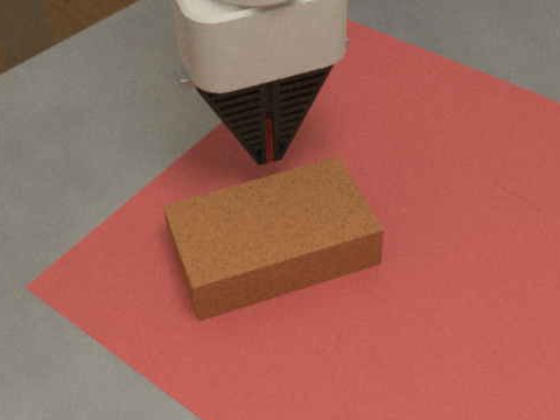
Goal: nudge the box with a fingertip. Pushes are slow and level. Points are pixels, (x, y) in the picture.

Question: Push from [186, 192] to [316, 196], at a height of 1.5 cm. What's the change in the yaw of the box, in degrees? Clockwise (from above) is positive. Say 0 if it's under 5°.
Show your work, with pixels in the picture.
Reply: In the picture, it goes mostly right.
The center of mass is at [271, 235].
The push's line passes above the center of mass.
Pushing right, above the center of mass, turns it clockwise.
Answer: 13
